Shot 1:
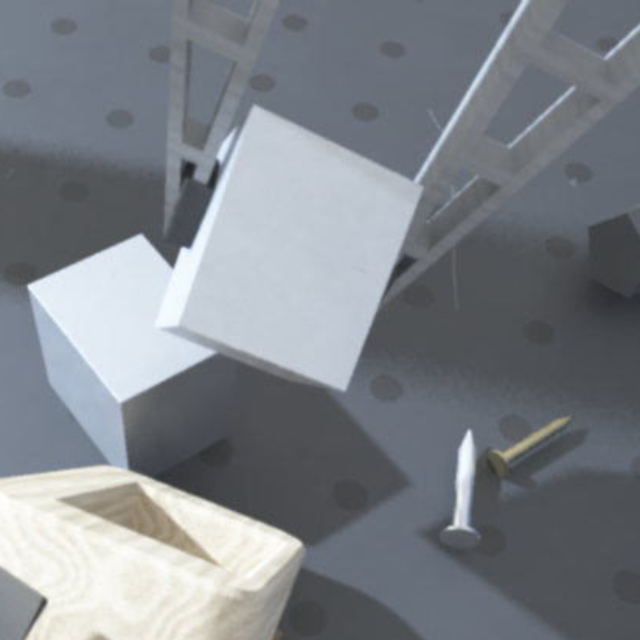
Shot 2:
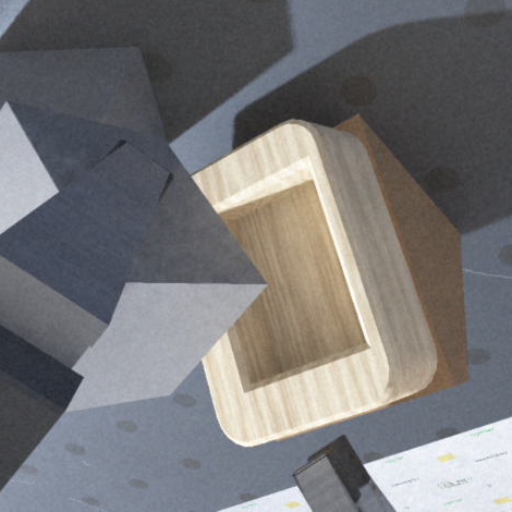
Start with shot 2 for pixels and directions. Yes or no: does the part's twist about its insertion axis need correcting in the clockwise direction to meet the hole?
Yes

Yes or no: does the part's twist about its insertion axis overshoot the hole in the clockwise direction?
No

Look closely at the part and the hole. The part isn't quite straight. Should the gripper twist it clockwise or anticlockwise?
clockwise

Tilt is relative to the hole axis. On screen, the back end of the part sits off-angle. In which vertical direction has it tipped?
Up

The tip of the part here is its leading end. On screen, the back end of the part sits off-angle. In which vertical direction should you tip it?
Down

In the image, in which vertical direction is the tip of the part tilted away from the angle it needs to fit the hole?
Down

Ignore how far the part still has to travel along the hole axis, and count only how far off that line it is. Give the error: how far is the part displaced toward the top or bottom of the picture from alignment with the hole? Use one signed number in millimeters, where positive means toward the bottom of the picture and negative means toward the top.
-4.8 mm

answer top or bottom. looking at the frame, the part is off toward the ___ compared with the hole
top

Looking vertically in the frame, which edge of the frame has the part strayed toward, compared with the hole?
The top edge

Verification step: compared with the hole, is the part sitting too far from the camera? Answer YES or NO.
YES
